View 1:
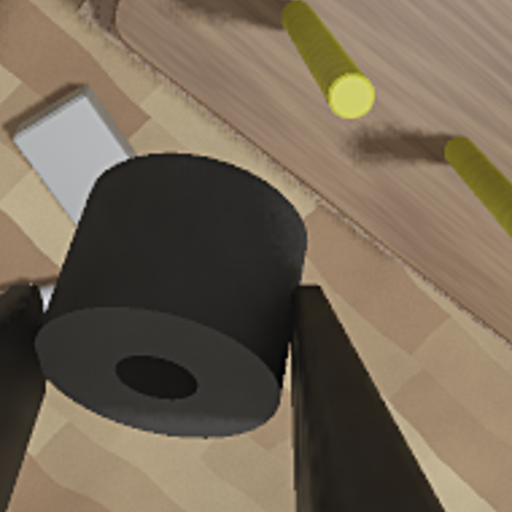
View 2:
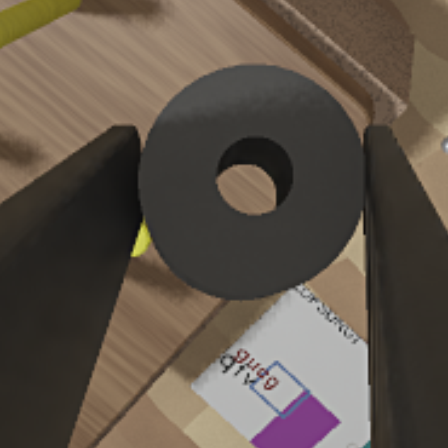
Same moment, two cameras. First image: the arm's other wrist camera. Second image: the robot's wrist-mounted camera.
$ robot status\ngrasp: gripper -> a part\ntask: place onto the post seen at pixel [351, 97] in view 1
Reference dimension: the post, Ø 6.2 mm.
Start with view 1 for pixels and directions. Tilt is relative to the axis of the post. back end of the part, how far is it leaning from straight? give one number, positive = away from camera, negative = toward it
+26°
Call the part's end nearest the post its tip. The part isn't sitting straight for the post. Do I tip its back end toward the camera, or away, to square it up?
Toward
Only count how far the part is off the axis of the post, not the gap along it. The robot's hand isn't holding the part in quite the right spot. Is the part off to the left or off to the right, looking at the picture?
It's off to the left.
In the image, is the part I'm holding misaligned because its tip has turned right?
Yes
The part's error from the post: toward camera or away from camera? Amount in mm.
Away from camera, 5.8 mm.
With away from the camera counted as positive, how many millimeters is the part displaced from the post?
5.8 mm
